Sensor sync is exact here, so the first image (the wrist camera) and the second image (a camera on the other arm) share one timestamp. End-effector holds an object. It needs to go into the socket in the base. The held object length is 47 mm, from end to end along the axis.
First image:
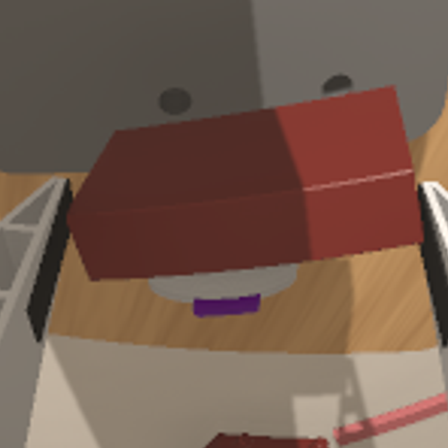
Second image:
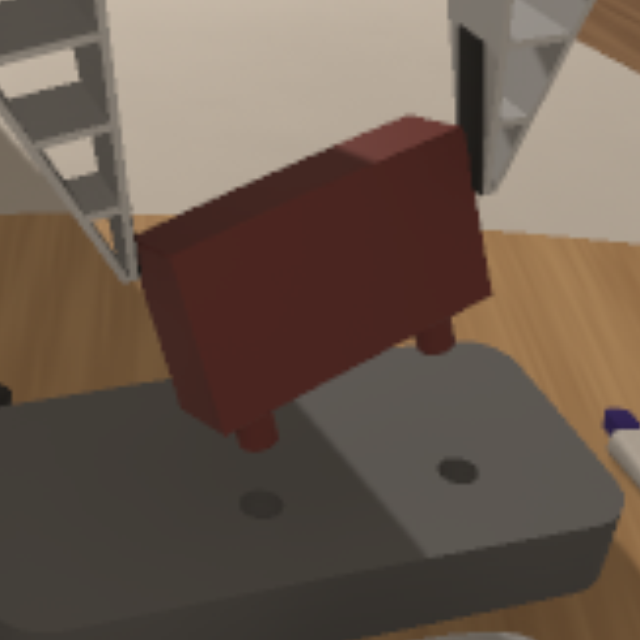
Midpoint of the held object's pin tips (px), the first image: [261, 122]
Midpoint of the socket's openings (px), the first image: [257, 95]
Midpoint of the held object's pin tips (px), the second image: [351, 392]
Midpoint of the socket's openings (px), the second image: [362, 486]
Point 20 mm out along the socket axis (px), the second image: [376, 408]
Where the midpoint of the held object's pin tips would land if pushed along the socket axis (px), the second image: [339, 469]
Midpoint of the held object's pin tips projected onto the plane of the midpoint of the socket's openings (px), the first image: [248, 76]
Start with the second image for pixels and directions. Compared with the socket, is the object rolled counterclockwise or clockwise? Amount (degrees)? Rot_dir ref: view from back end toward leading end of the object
Counterclockwise, 13°
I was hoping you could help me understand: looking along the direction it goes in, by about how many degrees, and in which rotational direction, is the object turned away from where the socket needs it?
13° counterclockwise
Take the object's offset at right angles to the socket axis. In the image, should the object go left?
No
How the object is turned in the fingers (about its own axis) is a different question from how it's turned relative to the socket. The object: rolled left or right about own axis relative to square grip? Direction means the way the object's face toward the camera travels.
Right
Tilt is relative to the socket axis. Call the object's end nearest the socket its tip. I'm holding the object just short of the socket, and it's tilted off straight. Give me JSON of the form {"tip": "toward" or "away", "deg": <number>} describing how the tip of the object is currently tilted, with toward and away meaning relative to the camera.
{"tip": "toward", "deg": 3}
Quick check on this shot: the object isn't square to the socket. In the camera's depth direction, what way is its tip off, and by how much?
Toward the camera, 3°
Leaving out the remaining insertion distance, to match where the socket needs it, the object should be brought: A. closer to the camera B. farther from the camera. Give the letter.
A
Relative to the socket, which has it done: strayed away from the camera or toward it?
away
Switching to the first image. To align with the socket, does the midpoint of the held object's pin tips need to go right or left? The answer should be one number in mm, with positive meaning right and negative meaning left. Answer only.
1
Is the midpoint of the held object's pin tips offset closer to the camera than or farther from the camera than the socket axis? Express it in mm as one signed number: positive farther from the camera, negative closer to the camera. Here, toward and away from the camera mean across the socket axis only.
-7
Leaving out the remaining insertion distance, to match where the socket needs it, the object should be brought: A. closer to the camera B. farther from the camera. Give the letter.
B
